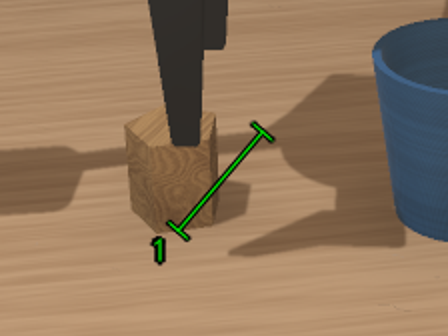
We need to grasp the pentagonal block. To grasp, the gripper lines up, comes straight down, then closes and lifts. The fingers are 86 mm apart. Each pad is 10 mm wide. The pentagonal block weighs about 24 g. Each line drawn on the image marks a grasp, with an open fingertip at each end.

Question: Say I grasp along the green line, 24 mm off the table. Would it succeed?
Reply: No
